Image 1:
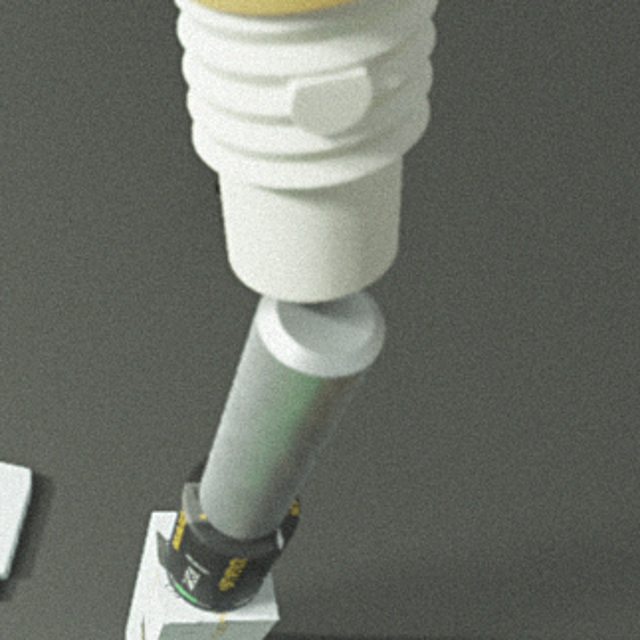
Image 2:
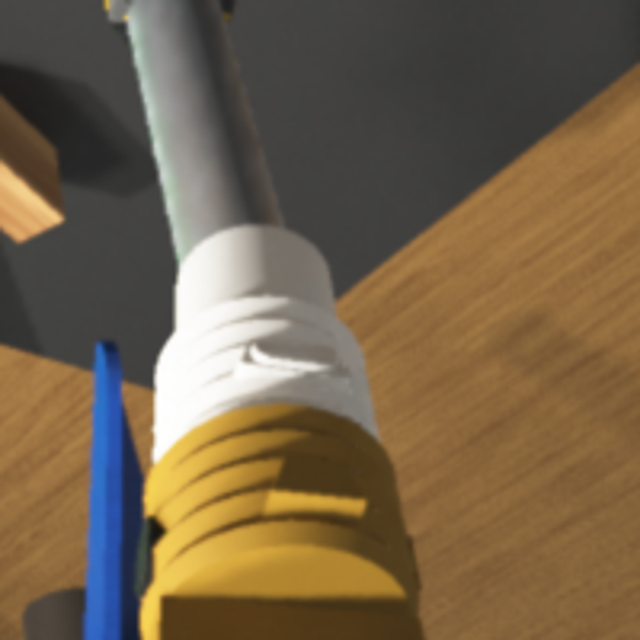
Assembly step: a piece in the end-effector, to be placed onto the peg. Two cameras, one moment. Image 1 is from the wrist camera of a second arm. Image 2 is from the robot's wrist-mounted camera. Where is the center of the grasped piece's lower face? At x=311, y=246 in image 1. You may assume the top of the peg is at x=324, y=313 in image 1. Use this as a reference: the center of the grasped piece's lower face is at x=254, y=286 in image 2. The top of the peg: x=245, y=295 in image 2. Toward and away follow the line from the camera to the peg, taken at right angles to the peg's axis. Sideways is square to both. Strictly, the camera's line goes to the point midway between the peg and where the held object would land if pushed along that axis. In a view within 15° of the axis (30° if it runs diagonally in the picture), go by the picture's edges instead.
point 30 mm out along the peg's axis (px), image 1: x=395, y=155
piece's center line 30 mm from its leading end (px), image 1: x=304, y=37
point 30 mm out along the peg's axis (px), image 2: x=289, y=470
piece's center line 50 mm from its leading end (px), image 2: x=277, y=562
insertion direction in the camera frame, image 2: [-0.24, -0.75, 0.61]
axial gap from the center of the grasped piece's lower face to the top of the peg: 4.5 mm
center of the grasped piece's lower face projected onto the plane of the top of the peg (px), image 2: x=248, y=262
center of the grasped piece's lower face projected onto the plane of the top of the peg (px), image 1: x=304, y=266
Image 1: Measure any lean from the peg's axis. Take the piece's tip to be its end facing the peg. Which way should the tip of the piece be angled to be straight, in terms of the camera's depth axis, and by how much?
Away from the camera, 7°
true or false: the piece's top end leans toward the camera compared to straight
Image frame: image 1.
false
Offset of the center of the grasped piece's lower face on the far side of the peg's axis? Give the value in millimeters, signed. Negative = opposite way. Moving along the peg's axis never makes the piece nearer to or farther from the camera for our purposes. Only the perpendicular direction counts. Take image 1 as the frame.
6.3
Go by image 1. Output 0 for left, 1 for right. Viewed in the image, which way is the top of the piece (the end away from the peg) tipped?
0
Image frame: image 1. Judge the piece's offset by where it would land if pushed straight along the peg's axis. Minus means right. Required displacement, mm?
-4.9 mm
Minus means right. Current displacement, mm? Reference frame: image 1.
4.9 mm
